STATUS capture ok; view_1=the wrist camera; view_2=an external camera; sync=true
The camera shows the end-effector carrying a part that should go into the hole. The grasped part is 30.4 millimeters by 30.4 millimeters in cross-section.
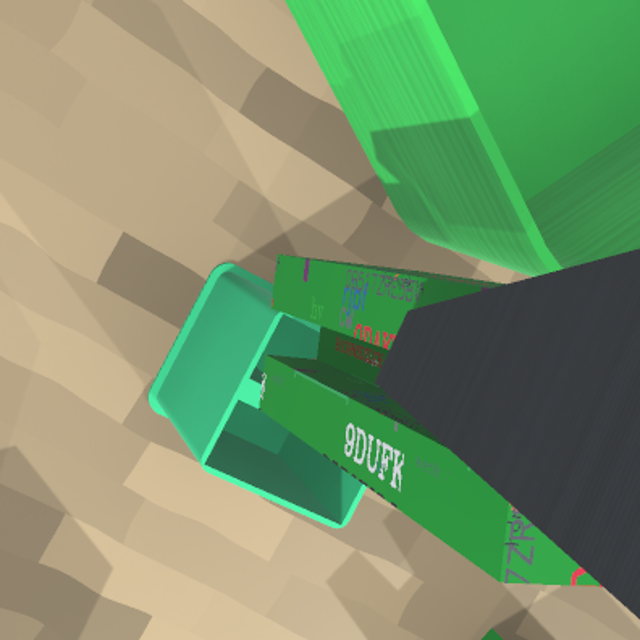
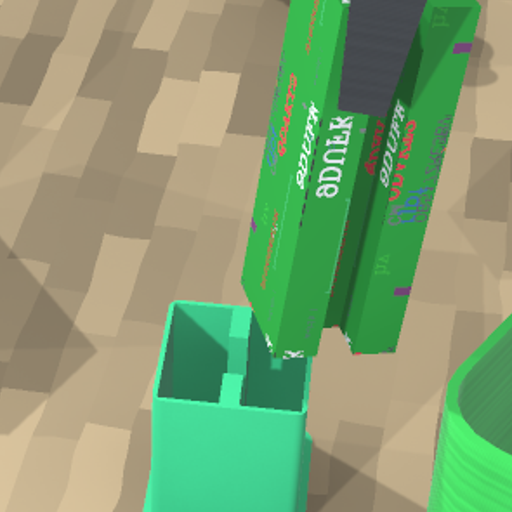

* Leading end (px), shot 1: x=340, y=338
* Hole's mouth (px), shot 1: x=312, y=421
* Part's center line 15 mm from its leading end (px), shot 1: x=369, y=349
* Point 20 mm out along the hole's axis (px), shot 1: x=350, y=456
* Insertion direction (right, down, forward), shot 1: [-0.26, -0.12, 0.96]
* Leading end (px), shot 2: x=316, y=316
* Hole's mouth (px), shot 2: x=236, y=355
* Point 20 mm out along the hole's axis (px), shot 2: x=239, y=293
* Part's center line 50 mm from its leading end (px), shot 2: x=353, y=142
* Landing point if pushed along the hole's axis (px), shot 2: x=313, y=342
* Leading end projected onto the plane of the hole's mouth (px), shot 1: x=324, y=328
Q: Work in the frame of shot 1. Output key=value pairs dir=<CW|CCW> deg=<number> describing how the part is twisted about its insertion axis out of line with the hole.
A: dir=CCW deg=20
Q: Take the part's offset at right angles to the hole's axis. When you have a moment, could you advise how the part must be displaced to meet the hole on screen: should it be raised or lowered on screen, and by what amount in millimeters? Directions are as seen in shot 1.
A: Lowered, 20 mm
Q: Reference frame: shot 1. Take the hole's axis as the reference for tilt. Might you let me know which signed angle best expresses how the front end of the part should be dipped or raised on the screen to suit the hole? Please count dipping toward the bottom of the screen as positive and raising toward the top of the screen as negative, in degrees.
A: -7°
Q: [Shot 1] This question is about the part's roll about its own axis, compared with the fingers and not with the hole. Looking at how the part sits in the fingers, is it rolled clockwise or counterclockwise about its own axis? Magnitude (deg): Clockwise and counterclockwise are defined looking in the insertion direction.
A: Counterclockwise, 20°
